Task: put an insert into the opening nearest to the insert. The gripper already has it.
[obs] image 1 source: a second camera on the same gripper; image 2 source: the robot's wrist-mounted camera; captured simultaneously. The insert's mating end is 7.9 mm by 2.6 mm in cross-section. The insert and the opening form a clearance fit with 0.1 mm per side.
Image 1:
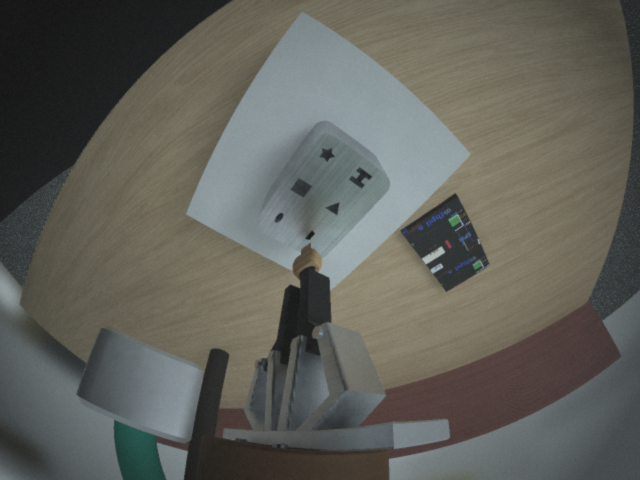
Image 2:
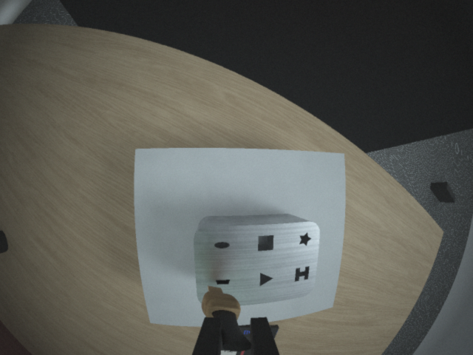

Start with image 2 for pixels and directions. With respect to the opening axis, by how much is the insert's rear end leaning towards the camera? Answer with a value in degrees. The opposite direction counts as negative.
3

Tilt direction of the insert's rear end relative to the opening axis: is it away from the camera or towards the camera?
towards

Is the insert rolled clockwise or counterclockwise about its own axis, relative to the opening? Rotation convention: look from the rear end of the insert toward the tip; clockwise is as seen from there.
clockwise

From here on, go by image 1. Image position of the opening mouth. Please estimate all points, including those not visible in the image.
(310, 235)

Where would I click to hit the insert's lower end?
(307, 246)

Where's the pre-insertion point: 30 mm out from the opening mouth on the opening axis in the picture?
(308, 267)

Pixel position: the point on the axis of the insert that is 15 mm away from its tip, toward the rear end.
(307, 259)

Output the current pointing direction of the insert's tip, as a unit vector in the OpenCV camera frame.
[-0.03, -0.47, 0.88]

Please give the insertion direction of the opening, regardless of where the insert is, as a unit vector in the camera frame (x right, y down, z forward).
[0.00, -0.60, 0.80]

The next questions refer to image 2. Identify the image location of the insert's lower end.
(213, 288)

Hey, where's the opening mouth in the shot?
(222, 282)

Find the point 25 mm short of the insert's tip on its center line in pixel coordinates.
(222, 311)

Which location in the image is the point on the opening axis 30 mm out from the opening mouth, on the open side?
(226, 311)

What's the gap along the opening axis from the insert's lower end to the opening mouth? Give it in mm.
5.0 mm

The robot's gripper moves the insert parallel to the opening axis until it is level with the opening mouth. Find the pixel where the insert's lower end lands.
(213, 284)

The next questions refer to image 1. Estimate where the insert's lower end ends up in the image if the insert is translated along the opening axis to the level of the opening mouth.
(307, 242)

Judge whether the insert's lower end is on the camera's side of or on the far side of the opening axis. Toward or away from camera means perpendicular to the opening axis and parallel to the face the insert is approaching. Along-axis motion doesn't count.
far side

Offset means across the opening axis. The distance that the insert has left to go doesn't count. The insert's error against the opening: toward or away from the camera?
Away
